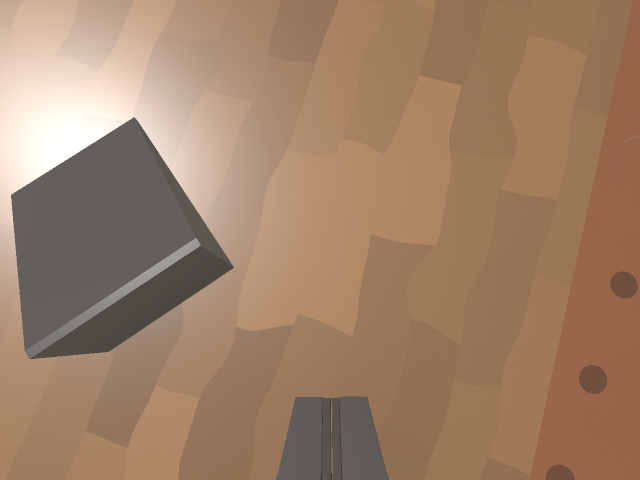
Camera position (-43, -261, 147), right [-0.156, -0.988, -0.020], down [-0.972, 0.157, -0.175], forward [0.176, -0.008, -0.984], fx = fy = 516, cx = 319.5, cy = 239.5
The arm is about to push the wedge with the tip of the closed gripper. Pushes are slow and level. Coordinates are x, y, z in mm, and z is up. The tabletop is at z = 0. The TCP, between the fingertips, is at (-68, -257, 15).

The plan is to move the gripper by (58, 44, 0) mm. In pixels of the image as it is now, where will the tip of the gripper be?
(130, 234)

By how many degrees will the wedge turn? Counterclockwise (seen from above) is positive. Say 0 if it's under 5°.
30
